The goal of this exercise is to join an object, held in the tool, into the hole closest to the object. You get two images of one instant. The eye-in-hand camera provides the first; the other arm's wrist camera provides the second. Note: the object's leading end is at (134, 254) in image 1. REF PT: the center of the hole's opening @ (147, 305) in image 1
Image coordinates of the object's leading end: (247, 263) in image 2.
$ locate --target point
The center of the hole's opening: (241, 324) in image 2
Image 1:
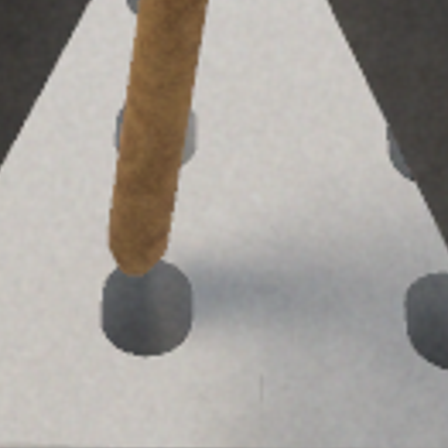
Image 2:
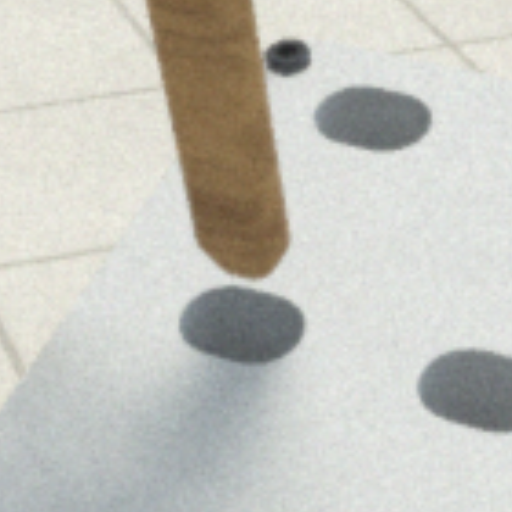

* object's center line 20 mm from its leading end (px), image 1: (153, 128)
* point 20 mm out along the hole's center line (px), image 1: (155, 183)
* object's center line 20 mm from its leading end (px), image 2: (222, 129)
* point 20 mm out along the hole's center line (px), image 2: (222, 188)
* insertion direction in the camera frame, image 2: [0.13, 0.66, 0.74]
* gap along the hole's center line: 7.8 mm
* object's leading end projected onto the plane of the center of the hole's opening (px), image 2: (254, 314)
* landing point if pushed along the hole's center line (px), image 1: (132, 300)
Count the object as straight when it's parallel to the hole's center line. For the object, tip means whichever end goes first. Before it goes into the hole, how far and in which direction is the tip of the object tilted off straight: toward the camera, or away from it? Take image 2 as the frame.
3° away from the camera
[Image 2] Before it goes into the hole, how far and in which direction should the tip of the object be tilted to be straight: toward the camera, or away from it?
3° toward the camera
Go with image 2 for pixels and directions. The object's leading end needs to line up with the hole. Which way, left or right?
left
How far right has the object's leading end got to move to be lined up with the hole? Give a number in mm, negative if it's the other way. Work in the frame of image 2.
-1.5
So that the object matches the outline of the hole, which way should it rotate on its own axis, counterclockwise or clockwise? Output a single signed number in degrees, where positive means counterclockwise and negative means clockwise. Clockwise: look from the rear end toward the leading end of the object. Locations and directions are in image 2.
+1
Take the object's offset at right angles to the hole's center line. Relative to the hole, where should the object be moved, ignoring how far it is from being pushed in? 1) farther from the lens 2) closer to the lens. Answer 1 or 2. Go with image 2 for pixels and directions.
2
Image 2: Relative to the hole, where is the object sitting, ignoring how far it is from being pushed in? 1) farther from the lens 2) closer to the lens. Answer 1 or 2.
1
